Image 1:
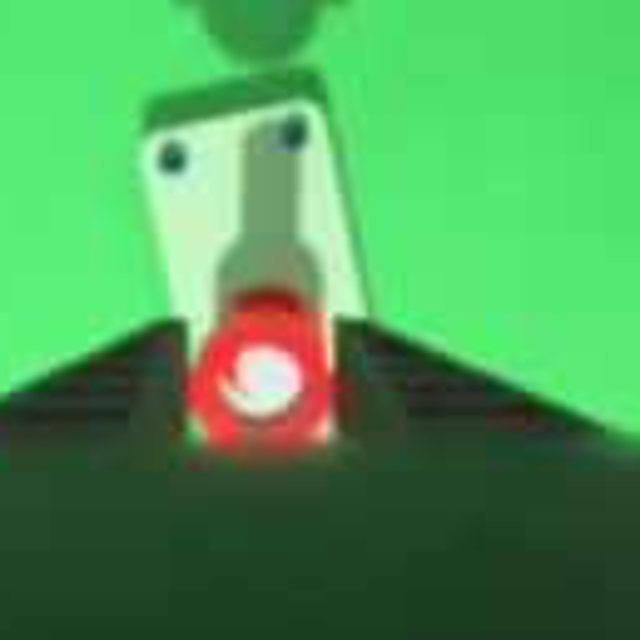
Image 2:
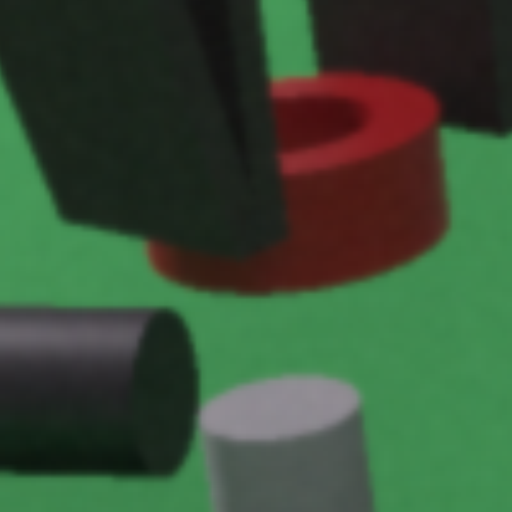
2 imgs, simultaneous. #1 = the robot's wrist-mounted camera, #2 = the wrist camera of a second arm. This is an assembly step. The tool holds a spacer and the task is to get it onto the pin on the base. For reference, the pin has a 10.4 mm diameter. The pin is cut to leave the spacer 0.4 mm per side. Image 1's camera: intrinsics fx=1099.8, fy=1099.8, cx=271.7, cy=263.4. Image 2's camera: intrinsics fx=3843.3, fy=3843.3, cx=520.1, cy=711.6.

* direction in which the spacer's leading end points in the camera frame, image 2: [0.11, 0.89, 0.45]
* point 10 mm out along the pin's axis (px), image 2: (257, 260)

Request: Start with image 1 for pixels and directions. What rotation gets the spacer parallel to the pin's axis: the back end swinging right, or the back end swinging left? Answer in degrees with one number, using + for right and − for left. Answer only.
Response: 0
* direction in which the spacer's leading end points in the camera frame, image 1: [-0.02, -0.14, 0.99]
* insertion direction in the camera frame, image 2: [0.11, 0.89, 0.45]
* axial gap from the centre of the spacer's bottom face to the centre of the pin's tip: 11.0 mm
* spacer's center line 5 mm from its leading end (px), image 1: (261, 384)
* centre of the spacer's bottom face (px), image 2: (300, 241)
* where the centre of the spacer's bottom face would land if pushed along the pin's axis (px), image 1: (259, 358)
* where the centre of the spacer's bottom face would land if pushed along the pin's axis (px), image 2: (322, 403)
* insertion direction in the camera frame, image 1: [-0.02, -0.14, 0.99]
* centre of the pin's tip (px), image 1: (271, 371)
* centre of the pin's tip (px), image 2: (279, 407)

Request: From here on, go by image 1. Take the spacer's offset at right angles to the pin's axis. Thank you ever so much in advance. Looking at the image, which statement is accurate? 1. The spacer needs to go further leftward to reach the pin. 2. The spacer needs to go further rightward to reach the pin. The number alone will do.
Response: 2
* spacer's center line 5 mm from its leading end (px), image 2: (289, 165)
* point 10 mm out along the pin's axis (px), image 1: (273, 388)
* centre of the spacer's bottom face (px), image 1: (260, 375)

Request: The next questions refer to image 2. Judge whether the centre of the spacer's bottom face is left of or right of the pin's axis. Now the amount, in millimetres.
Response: right, 2.8 mm

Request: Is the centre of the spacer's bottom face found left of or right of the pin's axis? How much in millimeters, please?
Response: right, 2.8 mm
